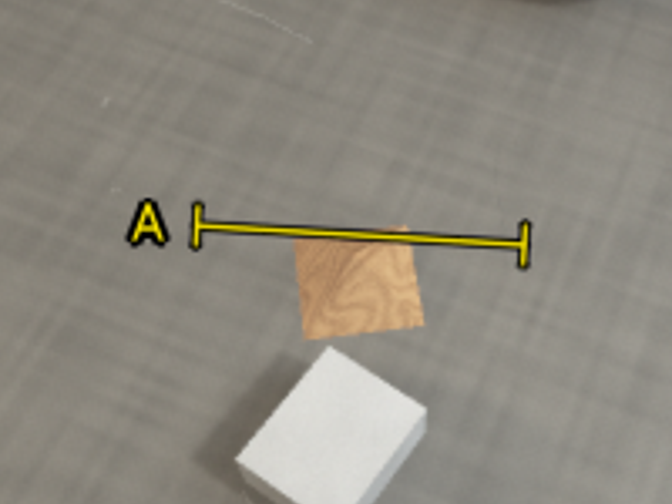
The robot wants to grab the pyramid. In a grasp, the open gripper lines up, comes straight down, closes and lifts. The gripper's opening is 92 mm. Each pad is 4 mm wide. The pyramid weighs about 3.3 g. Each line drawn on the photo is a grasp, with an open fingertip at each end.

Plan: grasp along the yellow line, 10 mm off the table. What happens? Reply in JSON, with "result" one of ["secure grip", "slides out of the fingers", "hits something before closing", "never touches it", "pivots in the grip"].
{"result": "never touches it"}
